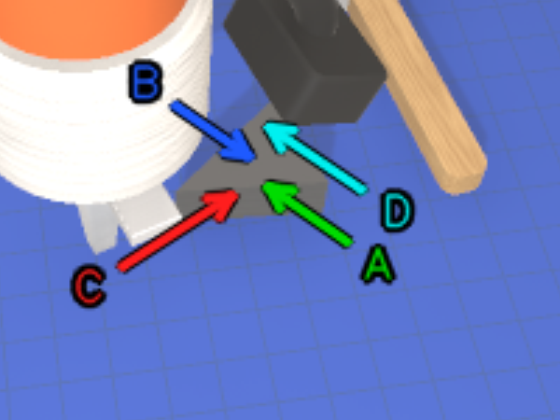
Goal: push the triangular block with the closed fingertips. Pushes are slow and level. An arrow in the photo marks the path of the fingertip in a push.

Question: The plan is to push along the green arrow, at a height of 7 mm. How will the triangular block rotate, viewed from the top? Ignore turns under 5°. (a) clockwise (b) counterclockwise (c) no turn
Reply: b
